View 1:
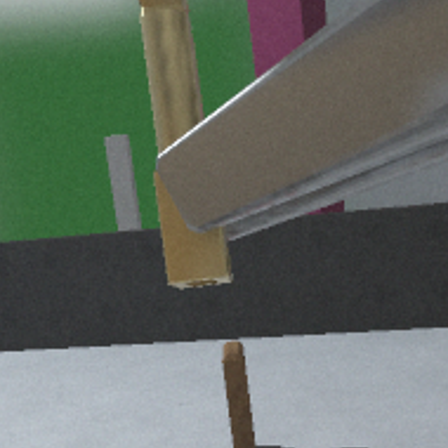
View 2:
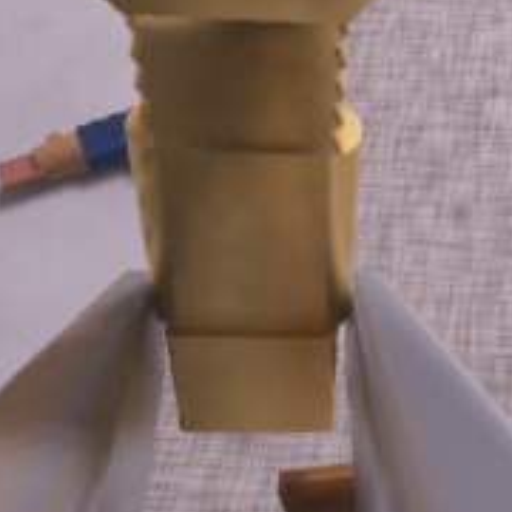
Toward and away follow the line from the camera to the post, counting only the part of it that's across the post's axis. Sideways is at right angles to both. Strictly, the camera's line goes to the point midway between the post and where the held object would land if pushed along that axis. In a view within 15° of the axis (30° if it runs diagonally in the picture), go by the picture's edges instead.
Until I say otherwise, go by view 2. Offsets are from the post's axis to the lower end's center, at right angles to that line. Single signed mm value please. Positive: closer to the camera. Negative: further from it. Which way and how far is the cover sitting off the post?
-5.4
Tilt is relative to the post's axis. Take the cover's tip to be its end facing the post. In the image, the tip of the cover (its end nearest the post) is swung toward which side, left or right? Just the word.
left
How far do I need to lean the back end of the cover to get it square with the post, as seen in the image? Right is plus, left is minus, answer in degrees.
-11°
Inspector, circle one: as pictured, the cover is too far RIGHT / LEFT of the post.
Left
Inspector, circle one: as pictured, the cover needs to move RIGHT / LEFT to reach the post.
Right
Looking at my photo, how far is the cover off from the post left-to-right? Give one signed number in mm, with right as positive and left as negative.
-5.0 mm
